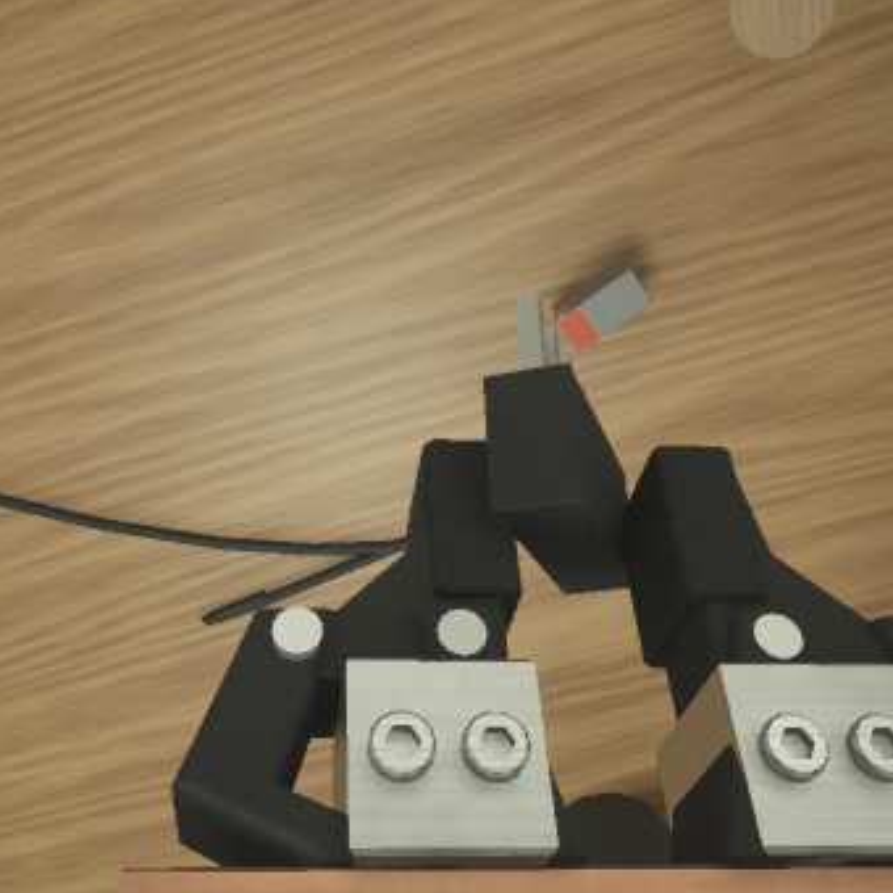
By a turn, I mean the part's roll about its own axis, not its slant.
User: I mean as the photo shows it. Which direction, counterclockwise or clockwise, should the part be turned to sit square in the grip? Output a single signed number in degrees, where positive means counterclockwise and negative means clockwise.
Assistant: -26
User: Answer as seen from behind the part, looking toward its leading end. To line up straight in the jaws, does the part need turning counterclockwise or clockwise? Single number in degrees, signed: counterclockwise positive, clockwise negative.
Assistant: -26
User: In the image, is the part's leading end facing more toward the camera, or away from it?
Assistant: away
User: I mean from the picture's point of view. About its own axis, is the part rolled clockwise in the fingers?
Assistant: no
